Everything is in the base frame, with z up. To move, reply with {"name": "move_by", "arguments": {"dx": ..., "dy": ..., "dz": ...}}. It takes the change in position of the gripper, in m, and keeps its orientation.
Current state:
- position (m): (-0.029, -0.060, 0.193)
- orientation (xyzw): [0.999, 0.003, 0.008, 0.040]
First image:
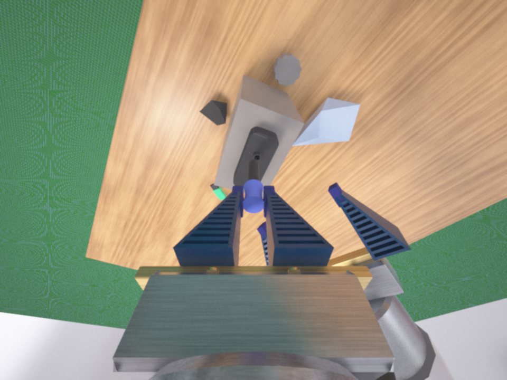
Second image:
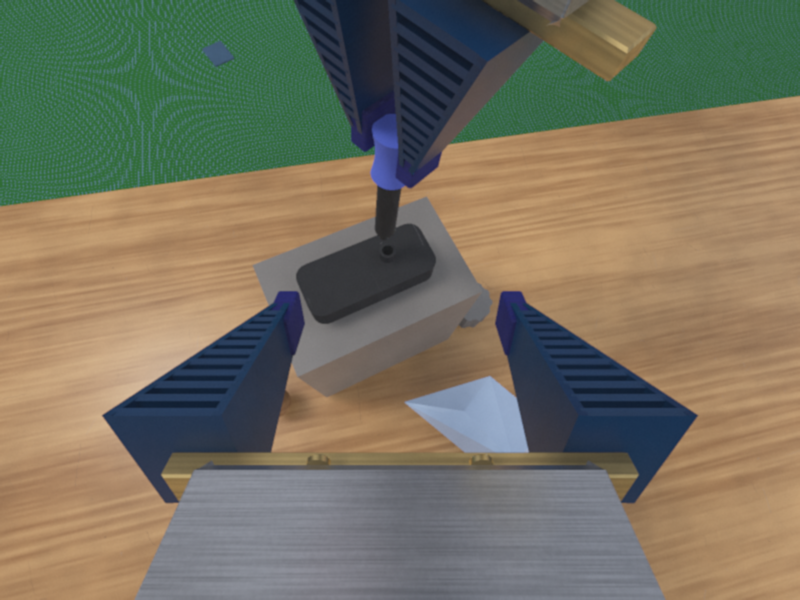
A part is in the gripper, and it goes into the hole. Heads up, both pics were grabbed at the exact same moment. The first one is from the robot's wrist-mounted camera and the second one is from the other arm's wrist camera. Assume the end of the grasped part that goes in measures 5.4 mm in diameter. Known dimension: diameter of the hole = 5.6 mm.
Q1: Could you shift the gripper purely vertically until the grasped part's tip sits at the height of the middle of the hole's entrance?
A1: {"name": "move_by", "arguments": {"dx": 0.000, "dy": 0.000, "dz": -0.009}}
